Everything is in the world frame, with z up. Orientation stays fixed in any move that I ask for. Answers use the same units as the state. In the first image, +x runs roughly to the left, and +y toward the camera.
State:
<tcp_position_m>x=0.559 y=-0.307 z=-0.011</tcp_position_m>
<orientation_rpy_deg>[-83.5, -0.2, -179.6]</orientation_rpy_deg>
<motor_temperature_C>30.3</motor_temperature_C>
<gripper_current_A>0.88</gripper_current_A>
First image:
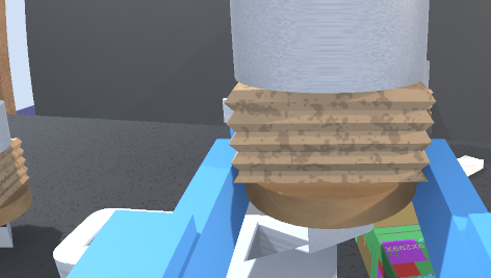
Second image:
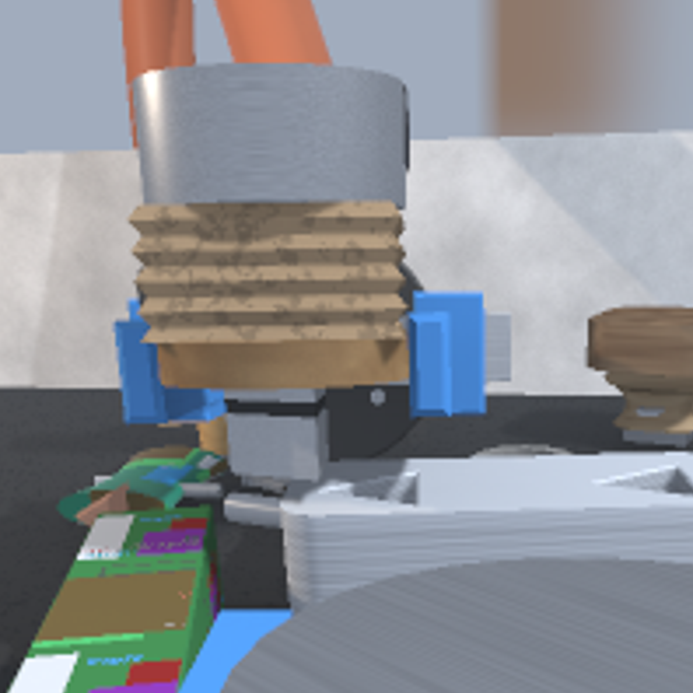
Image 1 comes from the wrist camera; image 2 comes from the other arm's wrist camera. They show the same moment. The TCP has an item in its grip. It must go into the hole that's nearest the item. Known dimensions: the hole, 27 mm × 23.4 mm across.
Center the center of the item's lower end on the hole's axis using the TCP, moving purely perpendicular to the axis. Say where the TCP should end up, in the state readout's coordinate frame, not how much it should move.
x=0.581 y=-0.307 z=-0.011
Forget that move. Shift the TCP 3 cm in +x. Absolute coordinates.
x=0.589 y=-0.307 z=-0.011
